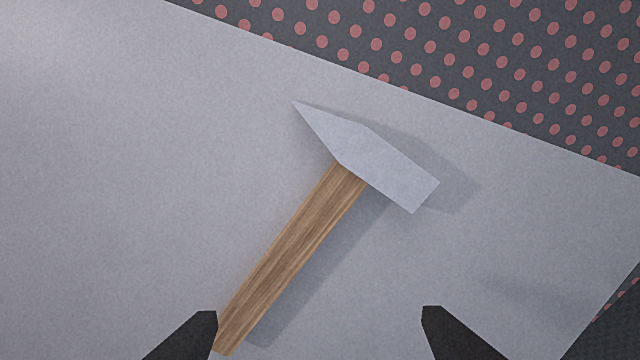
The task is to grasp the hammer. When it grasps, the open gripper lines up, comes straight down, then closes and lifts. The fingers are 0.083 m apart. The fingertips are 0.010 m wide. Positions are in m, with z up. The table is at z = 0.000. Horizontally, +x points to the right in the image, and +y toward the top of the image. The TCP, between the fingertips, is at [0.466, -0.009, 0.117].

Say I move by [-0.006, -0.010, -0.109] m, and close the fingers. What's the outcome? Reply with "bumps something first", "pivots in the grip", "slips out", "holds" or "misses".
pivots in the grip
